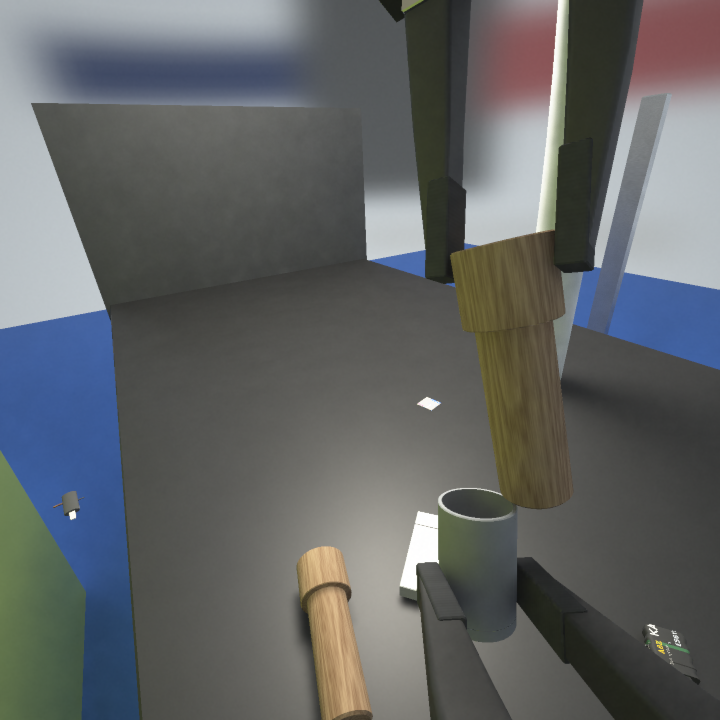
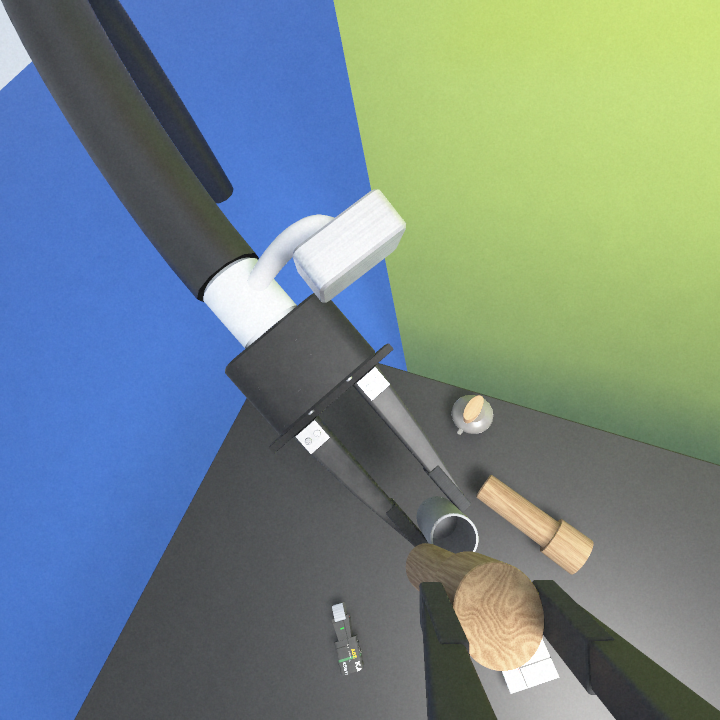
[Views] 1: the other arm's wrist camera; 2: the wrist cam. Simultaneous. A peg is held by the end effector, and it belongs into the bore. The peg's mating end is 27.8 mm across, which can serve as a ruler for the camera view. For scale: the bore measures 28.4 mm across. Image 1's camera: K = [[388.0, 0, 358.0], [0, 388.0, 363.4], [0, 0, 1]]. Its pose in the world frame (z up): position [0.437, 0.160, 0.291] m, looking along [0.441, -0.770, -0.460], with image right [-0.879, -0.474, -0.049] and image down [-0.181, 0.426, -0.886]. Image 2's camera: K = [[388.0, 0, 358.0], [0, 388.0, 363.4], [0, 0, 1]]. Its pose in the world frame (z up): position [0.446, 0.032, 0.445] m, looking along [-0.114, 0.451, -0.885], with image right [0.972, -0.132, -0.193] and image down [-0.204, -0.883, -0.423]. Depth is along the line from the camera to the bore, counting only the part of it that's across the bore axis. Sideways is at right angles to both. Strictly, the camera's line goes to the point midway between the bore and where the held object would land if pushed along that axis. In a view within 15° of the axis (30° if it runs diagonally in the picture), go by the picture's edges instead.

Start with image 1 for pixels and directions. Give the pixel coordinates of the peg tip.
(535, 491)
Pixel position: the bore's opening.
(476, 502)
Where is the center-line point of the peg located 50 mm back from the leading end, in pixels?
(519, 376)
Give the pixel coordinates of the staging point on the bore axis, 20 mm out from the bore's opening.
(476, 455)
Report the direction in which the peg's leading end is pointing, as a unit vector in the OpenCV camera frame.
[0.21, 0.96, 0.19]
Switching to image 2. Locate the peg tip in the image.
(426, 567)
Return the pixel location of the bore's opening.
(454, 538)
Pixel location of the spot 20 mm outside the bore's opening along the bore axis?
(463, 550)
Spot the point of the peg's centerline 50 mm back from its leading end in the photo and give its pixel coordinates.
(453, 584)
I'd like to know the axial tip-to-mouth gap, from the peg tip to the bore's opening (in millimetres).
4.0 mm
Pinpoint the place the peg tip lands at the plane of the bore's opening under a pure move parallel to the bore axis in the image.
(425, 564)
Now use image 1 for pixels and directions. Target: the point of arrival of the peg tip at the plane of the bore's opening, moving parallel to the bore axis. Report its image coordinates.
(535, 500)
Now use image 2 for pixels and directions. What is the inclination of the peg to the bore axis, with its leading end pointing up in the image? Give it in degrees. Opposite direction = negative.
-12
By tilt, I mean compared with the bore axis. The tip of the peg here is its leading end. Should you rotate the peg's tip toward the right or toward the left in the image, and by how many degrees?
Toward the right, 4°
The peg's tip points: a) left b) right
a
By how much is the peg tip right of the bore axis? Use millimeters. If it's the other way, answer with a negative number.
-19.1
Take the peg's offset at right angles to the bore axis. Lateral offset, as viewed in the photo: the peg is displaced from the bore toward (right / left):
Left
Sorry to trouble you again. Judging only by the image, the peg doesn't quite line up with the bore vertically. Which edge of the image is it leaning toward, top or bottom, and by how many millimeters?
Bottom, 15.7 mm
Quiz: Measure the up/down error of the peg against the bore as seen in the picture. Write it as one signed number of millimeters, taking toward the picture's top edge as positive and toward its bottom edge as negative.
-15.7 mm
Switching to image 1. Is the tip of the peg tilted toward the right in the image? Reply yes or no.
yes
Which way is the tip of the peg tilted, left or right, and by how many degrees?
Right, 8 degrees
